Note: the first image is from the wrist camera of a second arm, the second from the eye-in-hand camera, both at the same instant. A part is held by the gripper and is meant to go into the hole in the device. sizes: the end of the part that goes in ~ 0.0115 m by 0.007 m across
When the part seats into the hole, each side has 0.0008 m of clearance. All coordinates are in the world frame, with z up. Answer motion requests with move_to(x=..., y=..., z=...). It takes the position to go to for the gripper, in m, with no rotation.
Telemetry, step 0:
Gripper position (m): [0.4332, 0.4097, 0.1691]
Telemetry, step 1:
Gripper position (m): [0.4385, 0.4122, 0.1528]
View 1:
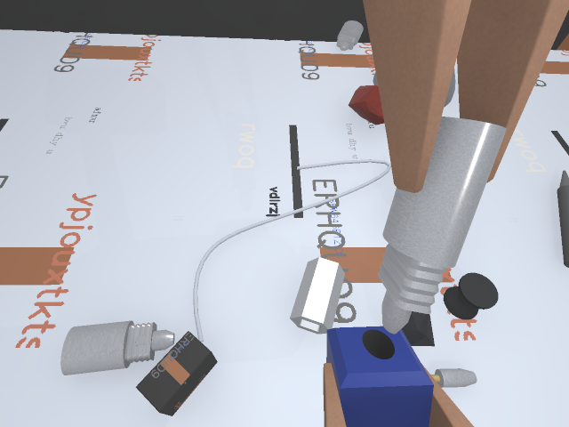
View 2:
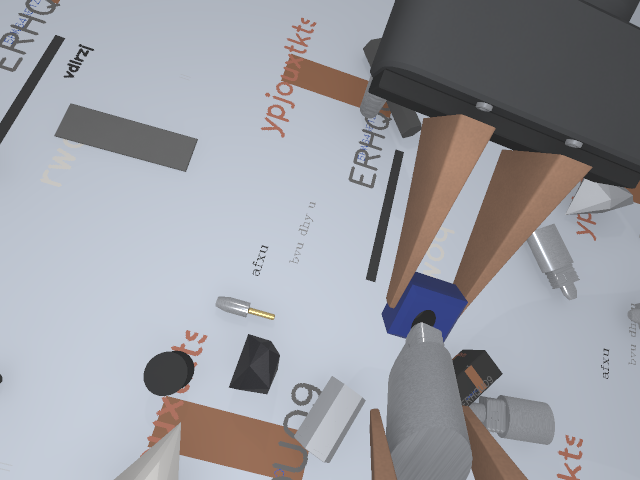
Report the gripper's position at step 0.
[0.4332, 0.4097, 0.1691]
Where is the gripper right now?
[0.4385, 0.4122, 0.1528]
